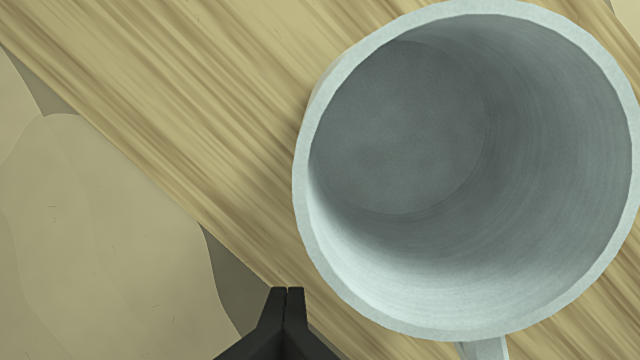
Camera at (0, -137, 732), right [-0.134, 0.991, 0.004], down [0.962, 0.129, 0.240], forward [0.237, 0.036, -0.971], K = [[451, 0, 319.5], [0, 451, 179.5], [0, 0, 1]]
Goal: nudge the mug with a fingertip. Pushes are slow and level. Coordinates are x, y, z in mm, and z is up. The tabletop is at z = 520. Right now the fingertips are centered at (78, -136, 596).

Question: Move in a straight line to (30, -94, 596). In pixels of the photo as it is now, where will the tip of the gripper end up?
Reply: (438, 184)

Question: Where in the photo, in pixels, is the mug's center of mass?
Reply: (420, 160)

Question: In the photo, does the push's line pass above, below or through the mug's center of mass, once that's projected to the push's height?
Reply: Through it

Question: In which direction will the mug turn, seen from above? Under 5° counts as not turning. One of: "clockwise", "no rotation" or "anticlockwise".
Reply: no rotation

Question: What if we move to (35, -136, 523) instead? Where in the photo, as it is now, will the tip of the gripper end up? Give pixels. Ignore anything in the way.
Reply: (308, 145)

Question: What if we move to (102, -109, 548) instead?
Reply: (349, 307)

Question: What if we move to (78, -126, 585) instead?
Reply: (319, 296)

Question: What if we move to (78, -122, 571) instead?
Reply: (328, 278)

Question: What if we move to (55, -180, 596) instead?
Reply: (159, 224)

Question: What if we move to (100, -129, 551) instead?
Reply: (305, 300)

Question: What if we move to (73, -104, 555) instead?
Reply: (372, 257)

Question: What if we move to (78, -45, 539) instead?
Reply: (491, 267)
